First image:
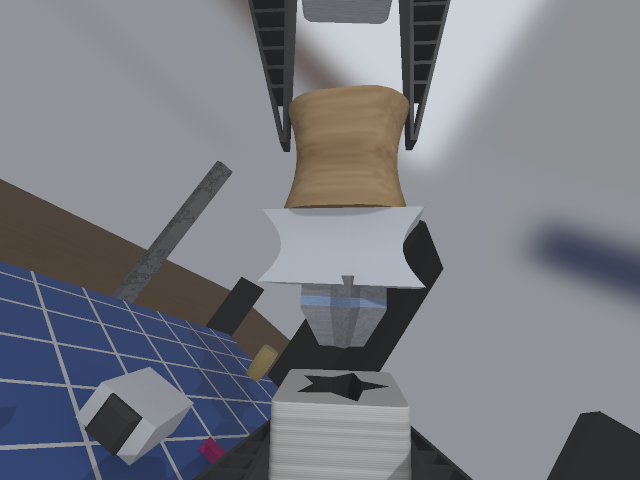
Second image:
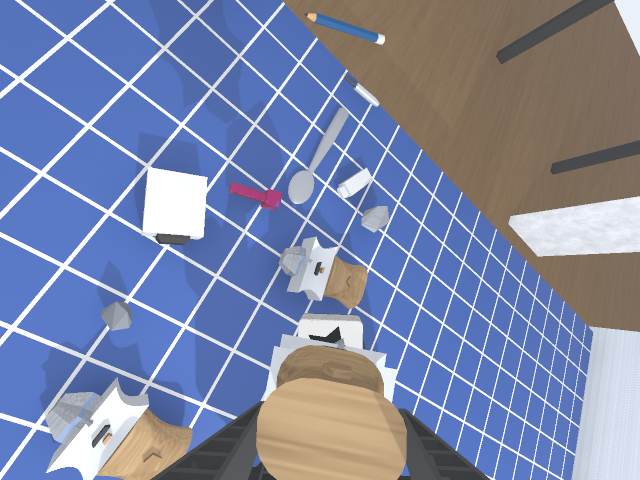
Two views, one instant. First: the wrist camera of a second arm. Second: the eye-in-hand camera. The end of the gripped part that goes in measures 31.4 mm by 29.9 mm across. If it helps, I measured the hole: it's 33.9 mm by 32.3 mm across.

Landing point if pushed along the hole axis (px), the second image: [329, 350]
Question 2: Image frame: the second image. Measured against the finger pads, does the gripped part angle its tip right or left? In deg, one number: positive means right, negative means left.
-1
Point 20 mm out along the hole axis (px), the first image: [340, 327]
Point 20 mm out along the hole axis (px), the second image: [329, 361]
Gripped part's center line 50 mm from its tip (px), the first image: [344, 213]
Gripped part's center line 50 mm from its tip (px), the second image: [330, 388]
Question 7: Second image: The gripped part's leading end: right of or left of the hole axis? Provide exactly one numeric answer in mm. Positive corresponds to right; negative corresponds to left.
0.0
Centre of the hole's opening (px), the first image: [340, 384]
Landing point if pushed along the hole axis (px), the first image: [340, 384]
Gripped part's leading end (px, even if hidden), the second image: [329, 357]
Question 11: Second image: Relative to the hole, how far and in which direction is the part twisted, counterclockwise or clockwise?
It's twisted 9° clockwise.
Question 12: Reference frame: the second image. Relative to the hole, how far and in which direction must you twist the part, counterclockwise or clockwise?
Twist it 9° counterclockwise.
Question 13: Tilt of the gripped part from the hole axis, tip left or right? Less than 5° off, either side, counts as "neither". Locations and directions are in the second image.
neither
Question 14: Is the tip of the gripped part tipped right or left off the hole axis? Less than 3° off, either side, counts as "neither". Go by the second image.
neither
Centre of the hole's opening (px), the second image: [329, 351]
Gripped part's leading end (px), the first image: [340, 344]
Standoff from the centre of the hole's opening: 13.9 mm
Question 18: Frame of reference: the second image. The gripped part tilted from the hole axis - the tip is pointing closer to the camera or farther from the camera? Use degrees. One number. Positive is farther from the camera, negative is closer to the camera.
1
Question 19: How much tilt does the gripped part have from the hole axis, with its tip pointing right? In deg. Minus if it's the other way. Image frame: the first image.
-1
